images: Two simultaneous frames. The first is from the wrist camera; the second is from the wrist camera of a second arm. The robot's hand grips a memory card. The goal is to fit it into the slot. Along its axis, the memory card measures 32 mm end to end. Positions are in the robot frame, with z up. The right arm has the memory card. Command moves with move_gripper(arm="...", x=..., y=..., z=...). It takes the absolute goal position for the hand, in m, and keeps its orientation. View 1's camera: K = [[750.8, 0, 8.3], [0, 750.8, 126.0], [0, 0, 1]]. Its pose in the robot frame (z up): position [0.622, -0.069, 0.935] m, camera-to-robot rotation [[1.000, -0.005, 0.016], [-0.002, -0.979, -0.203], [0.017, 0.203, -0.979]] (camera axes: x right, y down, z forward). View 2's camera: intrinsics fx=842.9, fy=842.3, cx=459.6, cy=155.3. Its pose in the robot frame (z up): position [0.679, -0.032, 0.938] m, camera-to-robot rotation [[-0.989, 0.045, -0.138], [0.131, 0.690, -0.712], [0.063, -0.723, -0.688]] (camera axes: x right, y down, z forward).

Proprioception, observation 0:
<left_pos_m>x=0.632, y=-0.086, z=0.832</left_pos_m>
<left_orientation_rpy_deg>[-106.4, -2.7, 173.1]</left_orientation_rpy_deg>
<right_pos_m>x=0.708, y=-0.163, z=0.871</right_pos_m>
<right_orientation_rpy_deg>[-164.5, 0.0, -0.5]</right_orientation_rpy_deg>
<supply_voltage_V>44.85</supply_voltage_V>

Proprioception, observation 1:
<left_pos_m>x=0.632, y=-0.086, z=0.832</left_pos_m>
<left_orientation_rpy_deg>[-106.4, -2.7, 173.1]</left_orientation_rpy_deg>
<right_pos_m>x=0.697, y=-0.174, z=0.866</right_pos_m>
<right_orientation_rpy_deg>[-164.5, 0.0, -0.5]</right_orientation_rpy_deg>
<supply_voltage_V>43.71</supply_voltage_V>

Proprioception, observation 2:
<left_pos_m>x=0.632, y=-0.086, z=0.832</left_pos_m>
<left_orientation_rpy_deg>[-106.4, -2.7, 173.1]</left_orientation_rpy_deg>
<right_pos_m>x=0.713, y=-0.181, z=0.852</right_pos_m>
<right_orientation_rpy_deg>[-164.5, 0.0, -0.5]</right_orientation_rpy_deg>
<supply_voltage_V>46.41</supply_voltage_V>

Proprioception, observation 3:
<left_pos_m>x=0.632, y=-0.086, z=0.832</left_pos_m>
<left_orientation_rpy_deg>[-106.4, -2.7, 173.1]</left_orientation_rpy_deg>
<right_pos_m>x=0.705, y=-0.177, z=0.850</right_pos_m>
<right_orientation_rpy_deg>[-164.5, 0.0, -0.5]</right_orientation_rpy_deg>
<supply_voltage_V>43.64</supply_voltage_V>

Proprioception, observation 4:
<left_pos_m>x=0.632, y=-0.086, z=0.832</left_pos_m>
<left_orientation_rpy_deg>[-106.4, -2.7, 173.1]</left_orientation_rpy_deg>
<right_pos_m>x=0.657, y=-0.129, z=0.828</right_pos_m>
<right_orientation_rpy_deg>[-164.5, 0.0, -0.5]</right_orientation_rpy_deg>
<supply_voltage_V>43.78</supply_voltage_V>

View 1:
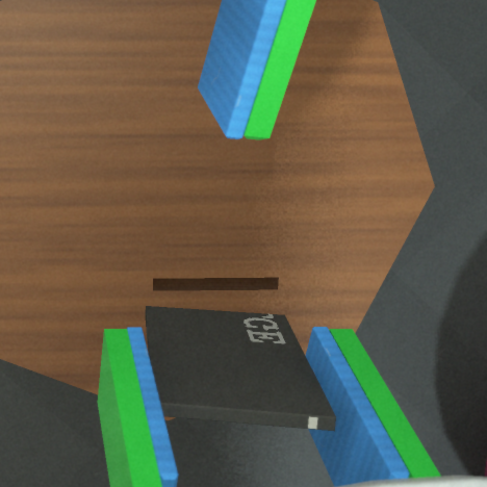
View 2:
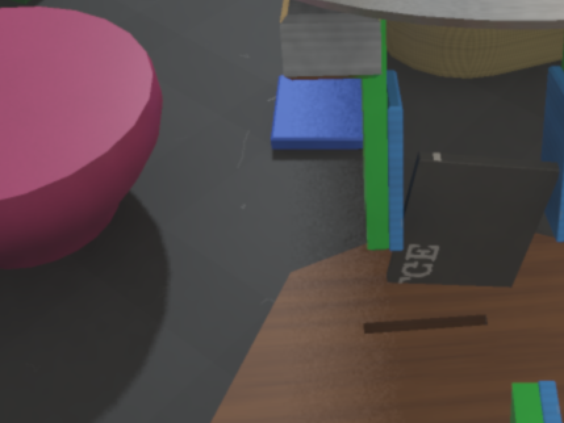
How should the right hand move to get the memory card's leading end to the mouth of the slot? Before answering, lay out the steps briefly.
Now at x=0.657, y=-0.129, z=0.828
Move by x=0.004, y=0.000, z=-0.013
x: 0.657 + 0.004 = 0.661
y: -0.129 + 0.000 = -0.129
z: 0.828 - 0.013 = 0.815
=> move_gripper(arm="right", x=0.661, y=-0.129, z=0.815)

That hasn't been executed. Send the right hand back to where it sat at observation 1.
move_gripper(arm="right", x=0.697, y=-0.174, z=0.866)

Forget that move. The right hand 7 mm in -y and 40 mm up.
move_gripper(arm="right", x=0.657, y=-0.136, z=0.868)
